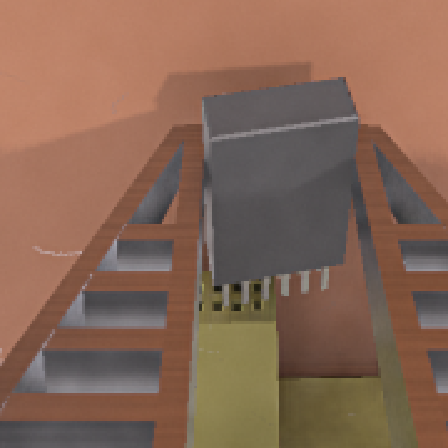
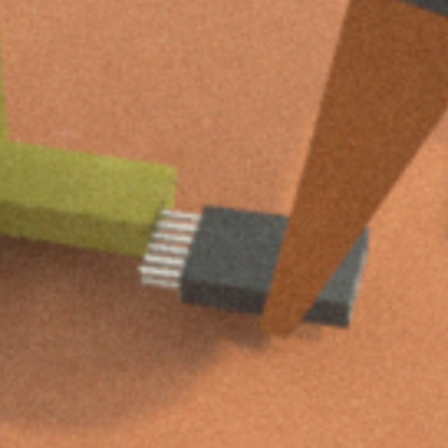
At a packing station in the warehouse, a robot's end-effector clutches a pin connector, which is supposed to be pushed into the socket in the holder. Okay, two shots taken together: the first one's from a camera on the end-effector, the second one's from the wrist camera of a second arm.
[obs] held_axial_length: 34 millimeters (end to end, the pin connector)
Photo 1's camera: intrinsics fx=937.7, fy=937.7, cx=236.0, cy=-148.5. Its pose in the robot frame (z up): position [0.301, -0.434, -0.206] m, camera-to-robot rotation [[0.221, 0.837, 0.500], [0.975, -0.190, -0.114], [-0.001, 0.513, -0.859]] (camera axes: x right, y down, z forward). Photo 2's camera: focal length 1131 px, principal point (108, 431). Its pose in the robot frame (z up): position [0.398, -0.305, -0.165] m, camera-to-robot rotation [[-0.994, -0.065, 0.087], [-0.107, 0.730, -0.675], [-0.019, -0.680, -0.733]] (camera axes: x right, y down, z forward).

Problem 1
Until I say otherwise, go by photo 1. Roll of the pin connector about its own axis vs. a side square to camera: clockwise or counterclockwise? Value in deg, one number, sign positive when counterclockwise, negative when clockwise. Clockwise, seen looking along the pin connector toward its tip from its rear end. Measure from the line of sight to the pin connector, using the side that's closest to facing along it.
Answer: 14
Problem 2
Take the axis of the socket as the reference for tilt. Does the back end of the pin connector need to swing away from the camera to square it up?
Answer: Yes
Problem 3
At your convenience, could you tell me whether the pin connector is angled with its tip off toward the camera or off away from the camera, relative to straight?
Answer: Away
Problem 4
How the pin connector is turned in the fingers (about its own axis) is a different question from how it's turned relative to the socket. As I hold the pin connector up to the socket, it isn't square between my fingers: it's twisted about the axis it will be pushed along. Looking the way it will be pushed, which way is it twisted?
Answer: Counterclockwise
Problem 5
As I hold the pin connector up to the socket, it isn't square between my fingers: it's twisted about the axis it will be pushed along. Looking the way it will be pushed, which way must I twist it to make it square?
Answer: Clockwise
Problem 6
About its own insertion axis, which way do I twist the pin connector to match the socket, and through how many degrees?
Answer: Clockwise, through 10 degrees.
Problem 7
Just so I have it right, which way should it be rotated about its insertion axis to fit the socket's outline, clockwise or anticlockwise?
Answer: Clockwise
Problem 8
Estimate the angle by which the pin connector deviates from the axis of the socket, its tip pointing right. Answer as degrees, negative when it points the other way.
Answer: -2
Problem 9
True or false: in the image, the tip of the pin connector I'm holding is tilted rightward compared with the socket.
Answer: False
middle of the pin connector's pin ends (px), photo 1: (273, 285)
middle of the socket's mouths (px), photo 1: (207, 296)
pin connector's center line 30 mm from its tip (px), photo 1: (278, 131)
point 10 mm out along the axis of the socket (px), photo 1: (203, 246)
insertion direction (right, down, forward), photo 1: [0.04, 0.86, 0.51]
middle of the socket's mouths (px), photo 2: (162, 211)
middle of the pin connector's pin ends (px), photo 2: (152, 247)
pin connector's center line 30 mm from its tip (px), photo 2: (333, 273)
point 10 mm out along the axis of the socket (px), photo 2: (220, 221)
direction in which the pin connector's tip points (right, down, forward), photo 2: [-0.94, -0.19, 0.28]
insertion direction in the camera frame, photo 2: [-0.96, -0.20, 0.21]
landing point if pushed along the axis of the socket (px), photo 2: (149, 246)
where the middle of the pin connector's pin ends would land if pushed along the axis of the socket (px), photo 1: (273, 287)
